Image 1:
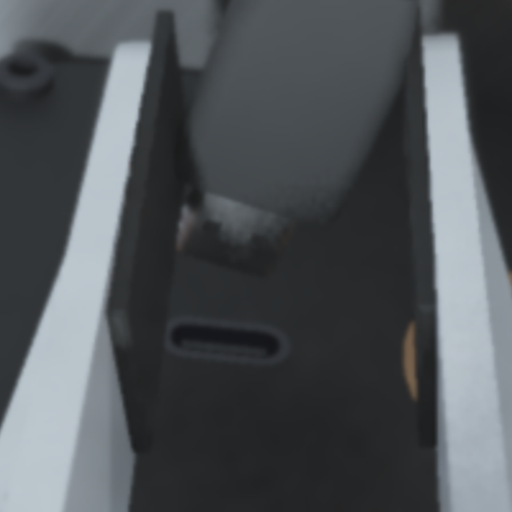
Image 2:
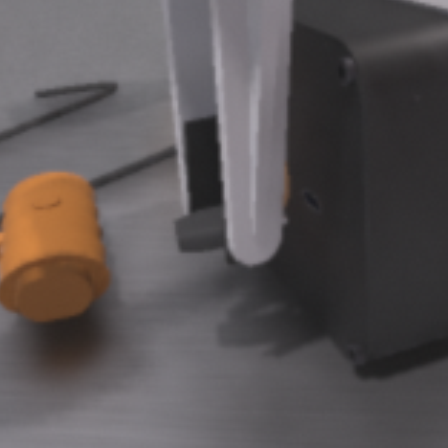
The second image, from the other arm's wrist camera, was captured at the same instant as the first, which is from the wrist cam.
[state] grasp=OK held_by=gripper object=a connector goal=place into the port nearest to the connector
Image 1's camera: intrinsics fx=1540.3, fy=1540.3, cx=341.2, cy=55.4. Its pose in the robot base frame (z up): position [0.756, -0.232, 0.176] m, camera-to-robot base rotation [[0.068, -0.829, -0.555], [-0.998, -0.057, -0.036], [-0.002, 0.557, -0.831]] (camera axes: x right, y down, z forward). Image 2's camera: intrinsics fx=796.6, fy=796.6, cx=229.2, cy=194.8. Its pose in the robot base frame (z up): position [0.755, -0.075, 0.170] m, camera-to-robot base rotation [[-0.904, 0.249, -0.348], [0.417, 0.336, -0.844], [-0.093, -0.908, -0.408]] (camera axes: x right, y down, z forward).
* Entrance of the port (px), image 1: (225,341)
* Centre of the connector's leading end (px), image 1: (221,257)
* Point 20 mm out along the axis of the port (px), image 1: (254,138)
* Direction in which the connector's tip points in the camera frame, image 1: [-0.37, 0.82, 0.44]
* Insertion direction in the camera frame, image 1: [-0.14, 0.82, 0.55]
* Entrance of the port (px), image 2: (312,200)
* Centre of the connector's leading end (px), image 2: (284,212)
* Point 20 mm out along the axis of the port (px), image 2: (235,220)
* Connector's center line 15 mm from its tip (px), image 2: (222,226)
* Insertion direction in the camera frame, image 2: [0.93, -0.22, 0.28]
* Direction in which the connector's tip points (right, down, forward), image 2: [0.98, -0.22, 0.03]
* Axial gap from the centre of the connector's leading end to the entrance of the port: 8.0 mm
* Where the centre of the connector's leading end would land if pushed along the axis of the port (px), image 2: (314,204)
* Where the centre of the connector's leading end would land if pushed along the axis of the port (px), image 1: (210,334)

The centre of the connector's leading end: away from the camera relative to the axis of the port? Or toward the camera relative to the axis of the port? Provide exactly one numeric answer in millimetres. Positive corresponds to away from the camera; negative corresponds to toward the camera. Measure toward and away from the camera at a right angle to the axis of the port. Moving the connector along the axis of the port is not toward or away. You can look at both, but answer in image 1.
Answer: 0.5

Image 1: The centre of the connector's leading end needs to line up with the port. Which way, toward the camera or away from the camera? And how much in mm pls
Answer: 0.5 mm toward

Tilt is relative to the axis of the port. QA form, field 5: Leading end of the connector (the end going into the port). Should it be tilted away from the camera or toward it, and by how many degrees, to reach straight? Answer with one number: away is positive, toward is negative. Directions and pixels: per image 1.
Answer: 6°

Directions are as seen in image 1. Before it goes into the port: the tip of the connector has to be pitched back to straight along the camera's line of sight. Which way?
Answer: Away from the lens

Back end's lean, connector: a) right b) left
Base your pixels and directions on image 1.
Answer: a

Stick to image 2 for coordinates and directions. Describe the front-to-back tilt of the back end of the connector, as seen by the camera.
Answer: Leaning away from the camera
